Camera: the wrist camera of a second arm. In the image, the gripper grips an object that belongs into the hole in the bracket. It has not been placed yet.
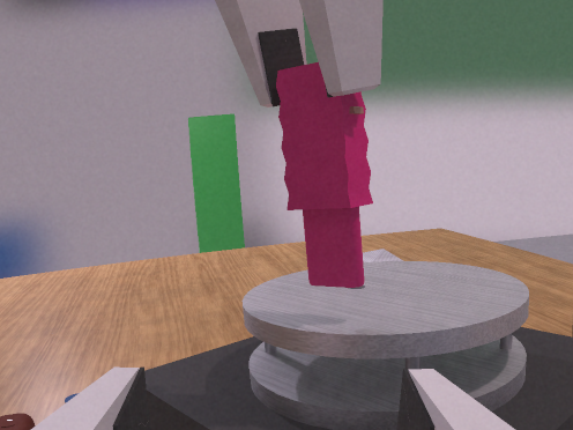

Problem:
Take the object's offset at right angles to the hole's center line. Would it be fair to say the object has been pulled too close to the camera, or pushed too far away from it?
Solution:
pulled

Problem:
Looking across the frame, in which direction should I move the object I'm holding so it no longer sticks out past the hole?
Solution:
To the right.
